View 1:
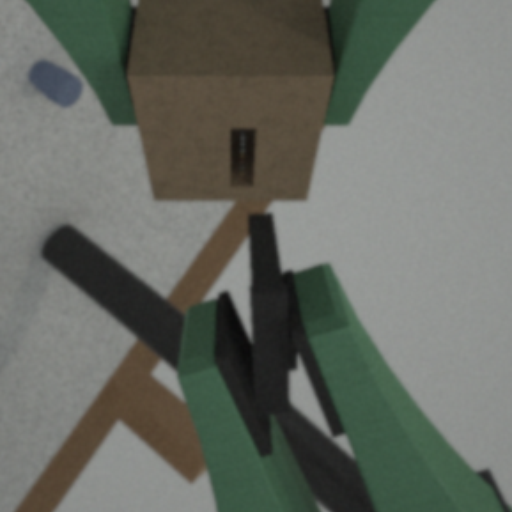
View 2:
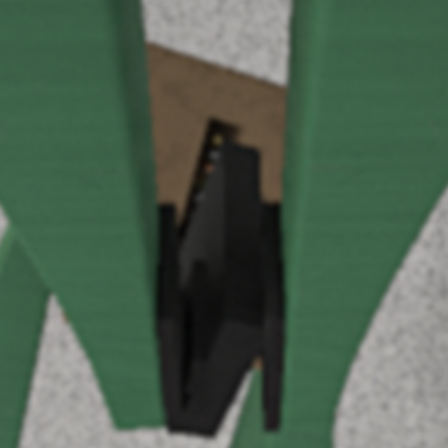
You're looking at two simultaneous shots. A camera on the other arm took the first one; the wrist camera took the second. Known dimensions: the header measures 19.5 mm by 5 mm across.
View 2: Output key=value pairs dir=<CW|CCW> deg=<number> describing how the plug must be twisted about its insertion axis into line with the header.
dir=CW deg=4
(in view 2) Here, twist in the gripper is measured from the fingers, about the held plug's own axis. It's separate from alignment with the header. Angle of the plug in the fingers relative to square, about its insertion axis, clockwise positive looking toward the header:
+18°
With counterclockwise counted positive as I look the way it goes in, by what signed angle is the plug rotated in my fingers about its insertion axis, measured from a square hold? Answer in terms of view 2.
-18°
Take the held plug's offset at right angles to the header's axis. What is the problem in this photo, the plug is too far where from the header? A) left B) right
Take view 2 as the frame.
A
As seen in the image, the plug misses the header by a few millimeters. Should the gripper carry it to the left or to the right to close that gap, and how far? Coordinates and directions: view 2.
To the right, 2.7 mm
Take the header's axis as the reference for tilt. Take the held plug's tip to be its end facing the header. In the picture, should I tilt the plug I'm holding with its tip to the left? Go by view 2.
Yes
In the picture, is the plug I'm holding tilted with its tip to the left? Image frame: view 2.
No
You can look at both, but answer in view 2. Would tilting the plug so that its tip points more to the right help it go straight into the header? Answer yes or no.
no
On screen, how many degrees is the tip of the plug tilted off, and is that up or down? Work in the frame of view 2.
33°, up
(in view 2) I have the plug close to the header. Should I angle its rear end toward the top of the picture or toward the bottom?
Top
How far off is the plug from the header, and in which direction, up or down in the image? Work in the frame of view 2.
2.7 mm up
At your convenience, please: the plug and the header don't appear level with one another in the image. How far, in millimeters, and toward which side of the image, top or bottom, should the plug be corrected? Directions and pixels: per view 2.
Toward the bottom, 2.7 mm
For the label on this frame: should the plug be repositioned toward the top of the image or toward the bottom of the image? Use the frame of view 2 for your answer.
Bottom
